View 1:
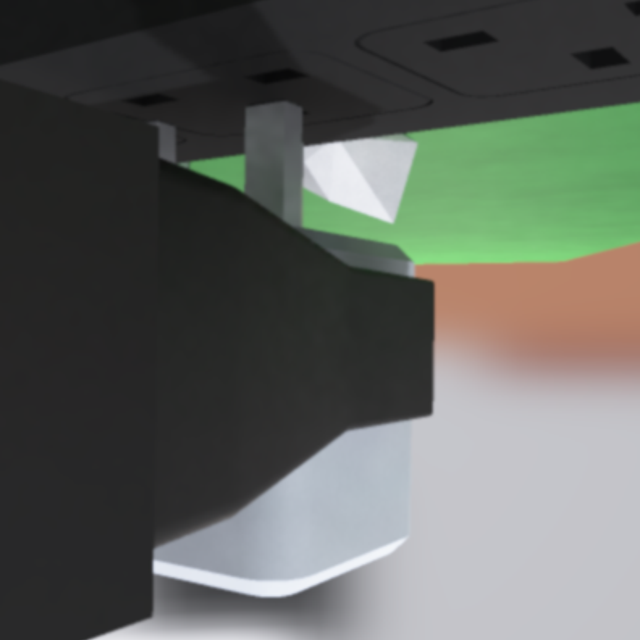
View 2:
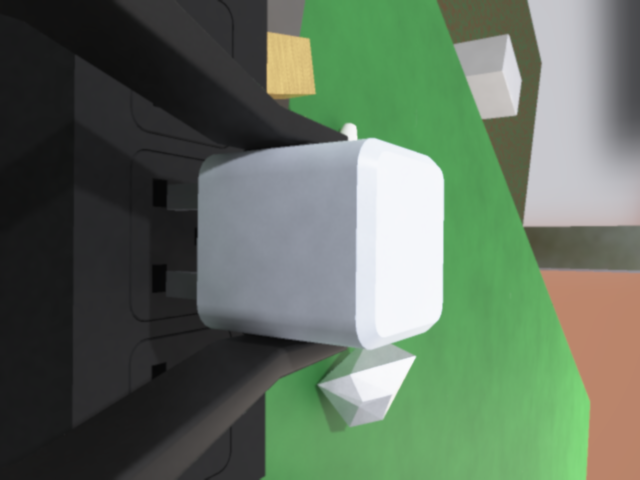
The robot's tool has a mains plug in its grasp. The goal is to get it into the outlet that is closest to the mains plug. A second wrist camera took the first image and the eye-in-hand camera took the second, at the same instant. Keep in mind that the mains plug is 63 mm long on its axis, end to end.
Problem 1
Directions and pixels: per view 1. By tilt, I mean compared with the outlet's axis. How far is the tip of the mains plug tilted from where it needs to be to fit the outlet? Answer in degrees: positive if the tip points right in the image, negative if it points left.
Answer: +2°
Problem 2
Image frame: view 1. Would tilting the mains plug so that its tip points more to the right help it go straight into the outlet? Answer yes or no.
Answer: no
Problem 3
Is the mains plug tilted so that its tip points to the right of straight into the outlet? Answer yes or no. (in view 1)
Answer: yes
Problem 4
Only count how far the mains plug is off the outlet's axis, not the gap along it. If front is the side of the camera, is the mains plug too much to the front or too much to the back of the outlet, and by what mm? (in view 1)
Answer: Too much to the back, 2 mm.
